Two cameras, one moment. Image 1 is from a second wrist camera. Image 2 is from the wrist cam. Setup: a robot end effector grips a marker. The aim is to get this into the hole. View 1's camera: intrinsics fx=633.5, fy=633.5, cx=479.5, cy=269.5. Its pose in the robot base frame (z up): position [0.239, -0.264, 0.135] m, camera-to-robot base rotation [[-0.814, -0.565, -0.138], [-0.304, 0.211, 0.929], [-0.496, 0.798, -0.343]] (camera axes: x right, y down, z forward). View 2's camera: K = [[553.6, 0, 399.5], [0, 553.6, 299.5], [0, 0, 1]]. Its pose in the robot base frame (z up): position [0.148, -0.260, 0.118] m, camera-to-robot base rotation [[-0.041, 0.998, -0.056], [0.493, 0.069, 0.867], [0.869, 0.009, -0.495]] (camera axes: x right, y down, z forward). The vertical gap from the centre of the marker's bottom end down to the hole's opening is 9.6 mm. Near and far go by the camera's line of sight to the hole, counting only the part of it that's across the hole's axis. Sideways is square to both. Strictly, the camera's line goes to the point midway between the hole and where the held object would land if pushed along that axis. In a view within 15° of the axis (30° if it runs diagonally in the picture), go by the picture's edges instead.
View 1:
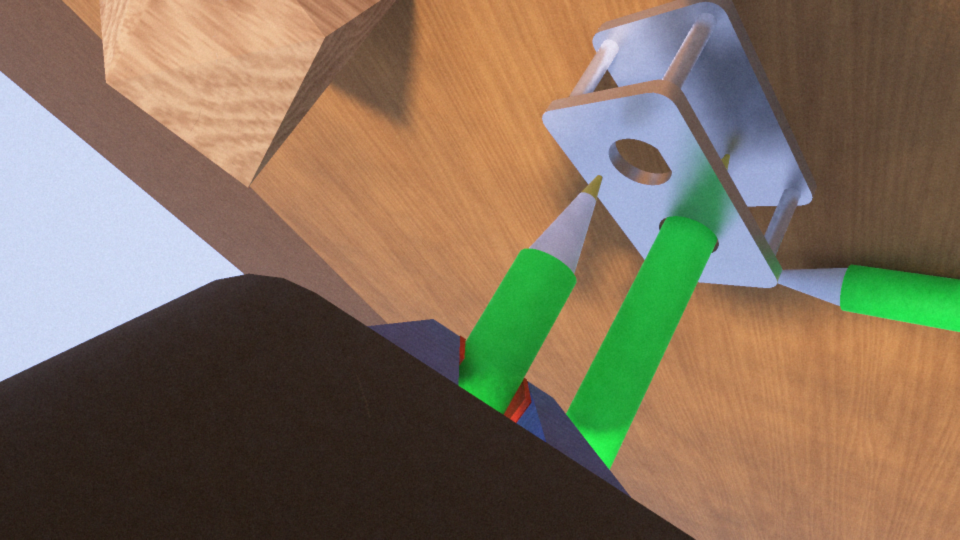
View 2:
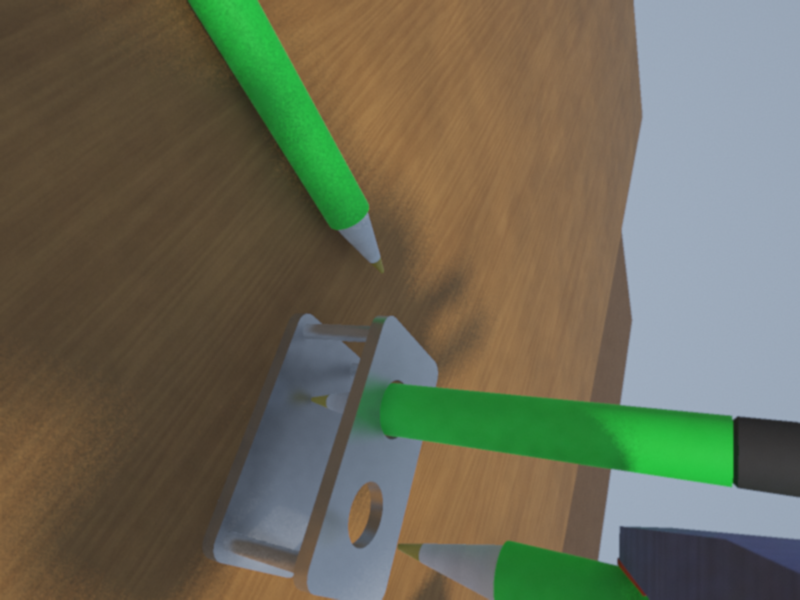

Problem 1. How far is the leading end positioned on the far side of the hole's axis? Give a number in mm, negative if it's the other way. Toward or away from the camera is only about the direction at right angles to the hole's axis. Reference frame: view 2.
4.1
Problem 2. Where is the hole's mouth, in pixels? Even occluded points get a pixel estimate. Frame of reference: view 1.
(639, 162)
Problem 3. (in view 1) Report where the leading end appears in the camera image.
(599, 176)
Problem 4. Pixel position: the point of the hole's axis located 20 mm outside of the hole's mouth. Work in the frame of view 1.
(606, 222)
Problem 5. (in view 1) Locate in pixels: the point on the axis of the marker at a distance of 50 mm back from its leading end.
(505, 340)
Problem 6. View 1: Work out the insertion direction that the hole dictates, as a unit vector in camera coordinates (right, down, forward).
[0.50, -0.80, 0.34]
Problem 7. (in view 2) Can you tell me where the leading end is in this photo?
(398, 546)
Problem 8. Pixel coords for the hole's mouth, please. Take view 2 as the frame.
(366, 514)
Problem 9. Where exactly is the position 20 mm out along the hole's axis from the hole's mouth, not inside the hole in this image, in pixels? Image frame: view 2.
(432, 530)
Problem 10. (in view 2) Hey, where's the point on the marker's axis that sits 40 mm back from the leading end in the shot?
(548, 586)
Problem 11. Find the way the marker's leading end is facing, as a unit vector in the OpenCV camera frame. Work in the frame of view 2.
[-0.87, -0.01, 0.49]
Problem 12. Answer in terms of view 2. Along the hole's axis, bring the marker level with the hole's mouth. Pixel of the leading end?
(368, 538)
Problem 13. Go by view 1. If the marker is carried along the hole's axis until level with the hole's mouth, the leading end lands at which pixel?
(615, 149)
